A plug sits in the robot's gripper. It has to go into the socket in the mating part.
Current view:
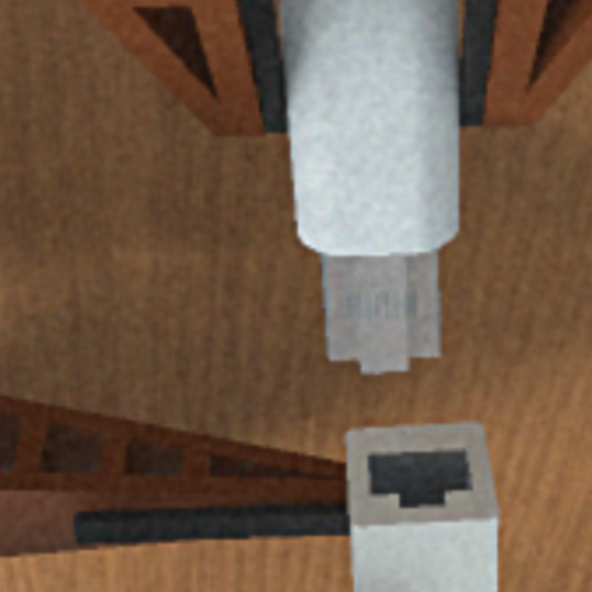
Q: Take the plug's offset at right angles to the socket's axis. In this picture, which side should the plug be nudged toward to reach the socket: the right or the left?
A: It should be nudged toward the right.
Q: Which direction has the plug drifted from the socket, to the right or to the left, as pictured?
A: It has drifted to the left.
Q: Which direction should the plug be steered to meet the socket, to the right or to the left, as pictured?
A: It should be steered to the right.
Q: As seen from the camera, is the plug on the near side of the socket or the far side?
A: near
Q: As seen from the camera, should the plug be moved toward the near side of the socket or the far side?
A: far
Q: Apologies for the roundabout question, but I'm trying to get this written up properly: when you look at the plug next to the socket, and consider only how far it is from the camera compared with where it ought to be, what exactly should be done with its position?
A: Move it farther from the camera
